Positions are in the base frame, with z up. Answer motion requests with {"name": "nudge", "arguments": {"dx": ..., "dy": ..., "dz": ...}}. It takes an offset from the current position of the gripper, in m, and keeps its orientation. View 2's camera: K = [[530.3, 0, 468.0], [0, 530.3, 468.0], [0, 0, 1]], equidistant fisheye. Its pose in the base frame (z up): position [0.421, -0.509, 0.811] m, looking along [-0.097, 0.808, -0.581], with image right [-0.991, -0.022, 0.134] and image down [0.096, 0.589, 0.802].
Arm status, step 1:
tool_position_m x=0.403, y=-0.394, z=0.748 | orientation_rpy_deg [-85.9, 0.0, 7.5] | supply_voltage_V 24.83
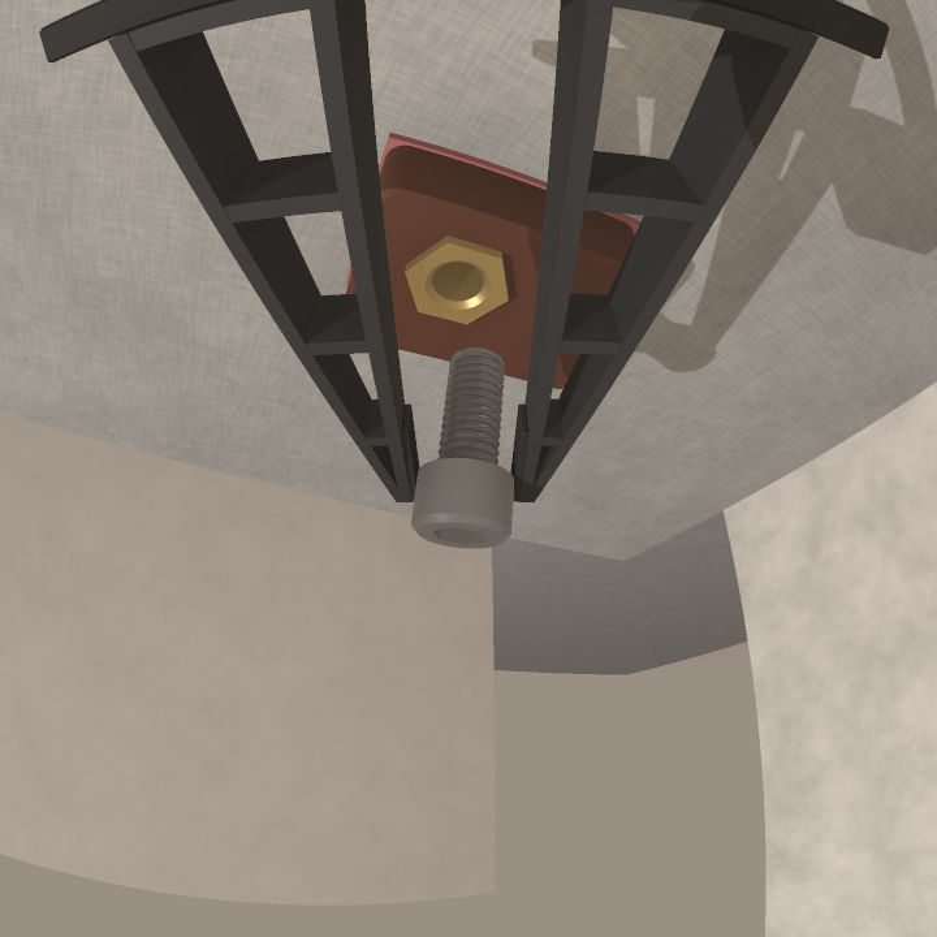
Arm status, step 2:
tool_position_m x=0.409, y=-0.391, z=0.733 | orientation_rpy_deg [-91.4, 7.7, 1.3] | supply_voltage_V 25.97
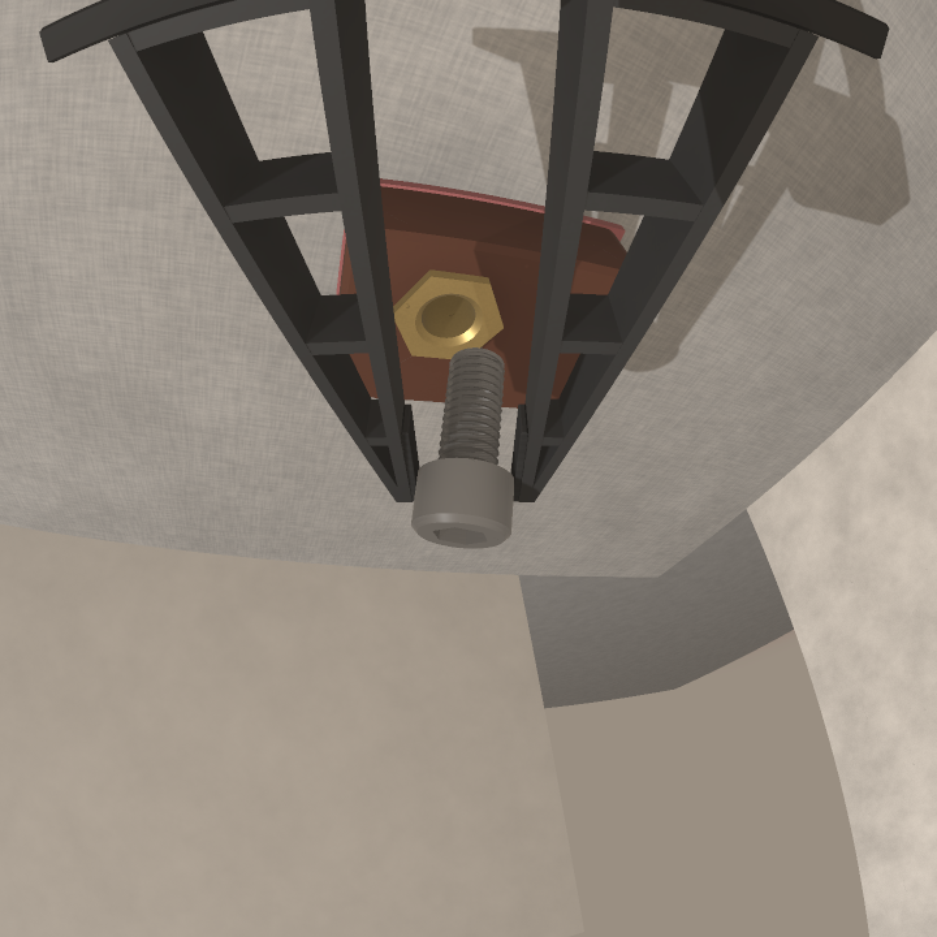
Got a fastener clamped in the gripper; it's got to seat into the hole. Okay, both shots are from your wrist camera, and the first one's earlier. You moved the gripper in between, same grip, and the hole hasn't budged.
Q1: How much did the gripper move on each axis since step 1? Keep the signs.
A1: x=0.006, y=0.003, z=-0.015
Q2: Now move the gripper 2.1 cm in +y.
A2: {"name": "nudge", "arguments": {"dx": 0.000, "dy": 0.021, "dz": 0.000}}
